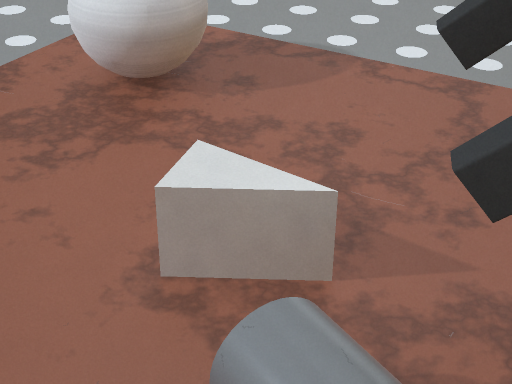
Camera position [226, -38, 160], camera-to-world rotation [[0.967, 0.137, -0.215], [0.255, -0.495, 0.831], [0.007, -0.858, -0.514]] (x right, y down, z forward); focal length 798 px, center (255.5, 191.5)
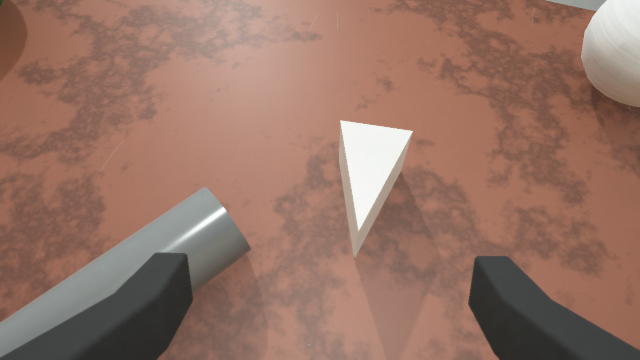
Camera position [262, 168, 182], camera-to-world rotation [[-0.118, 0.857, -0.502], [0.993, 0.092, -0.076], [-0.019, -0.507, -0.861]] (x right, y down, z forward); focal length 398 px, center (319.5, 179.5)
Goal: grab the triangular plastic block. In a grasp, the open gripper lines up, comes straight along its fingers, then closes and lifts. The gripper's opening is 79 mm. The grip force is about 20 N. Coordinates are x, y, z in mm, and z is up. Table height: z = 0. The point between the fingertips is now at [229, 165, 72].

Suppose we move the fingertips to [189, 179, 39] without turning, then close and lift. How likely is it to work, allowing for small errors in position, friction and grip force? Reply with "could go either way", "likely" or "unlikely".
could go either way

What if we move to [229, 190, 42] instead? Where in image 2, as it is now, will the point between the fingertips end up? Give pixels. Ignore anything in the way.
[402, 313]
